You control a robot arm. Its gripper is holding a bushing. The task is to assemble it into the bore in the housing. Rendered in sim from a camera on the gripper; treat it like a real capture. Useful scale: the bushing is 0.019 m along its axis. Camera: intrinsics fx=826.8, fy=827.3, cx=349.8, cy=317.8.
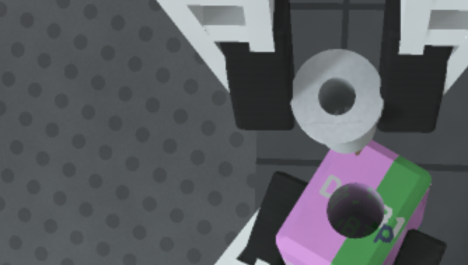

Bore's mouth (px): [355, 210]
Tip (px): [346, 123]
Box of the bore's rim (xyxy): [326, 182, 384, 238]
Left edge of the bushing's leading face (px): [317, 125]
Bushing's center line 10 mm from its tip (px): [341, 110]
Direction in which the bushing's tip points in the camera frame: [0.07, -0.04, 1.00]
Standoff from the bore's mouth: 0.0286 m
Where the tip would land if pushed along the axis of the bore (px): [350, 180]
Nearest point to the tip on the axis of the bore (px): [353, 159]
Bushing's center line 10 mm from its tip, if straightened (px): [345, 97]

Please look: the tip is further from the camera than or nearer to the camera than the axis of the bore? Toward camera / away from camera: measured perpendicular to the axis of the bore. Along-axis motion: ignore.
Further

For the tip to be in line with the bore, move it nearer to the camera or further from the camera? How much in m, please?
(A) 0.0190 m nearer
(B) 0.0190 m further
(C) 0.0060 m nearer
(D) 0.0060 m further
C

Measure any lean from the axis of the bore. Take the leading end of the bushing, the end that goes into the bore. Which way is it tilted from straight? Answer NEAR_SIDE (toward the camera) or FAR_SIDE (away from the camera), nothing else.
FAR_SIDE

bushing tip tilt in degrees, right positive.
3

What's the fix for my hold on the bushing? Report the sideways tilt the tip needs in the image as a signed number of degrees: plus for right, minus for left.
-3°
